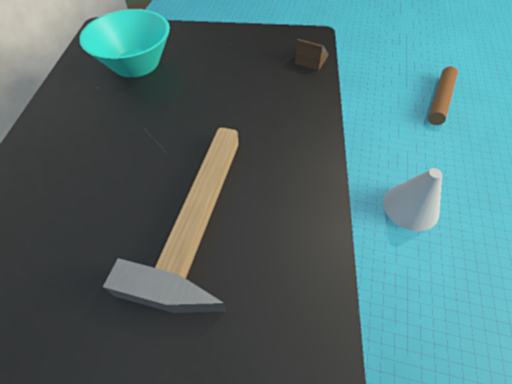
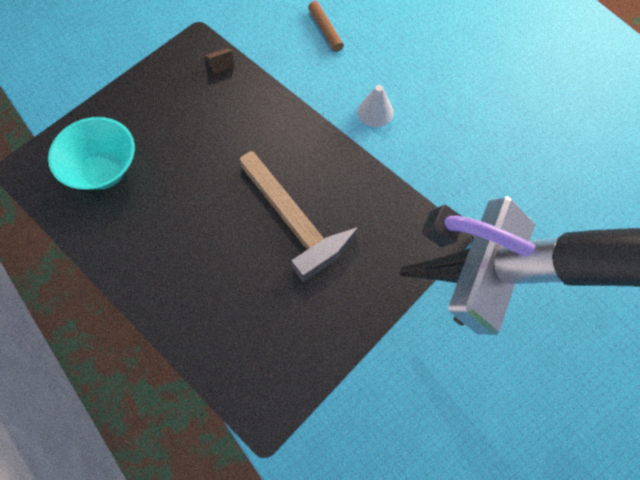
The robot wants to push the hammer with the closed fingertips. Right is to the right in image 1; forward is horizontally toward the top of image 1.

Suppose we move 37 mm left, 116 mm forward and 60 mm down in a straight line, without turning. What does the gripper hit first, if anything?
The hammer
